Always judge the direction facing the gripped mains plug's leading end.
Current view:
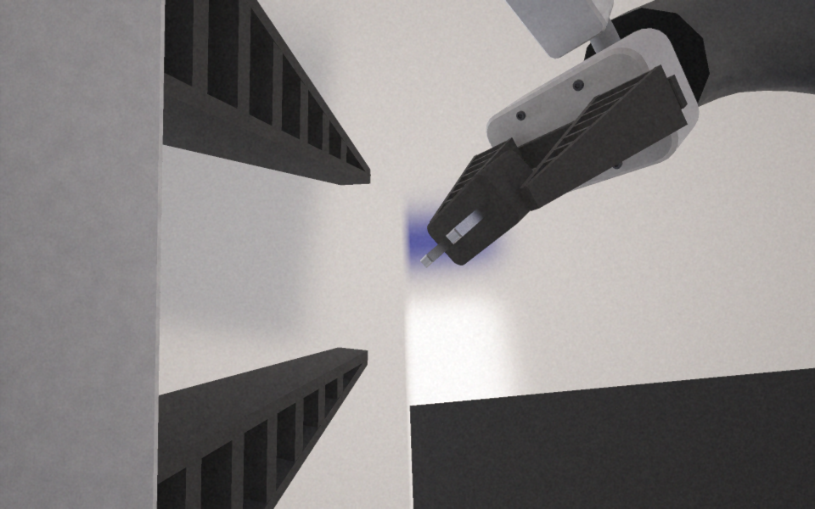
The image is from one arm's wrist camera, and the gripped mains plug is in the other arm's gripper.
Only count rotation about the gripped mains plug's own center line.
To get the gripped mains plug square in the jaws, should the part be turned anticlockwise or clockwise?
clockwise

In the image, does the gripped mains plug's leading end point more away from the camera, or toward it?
toward
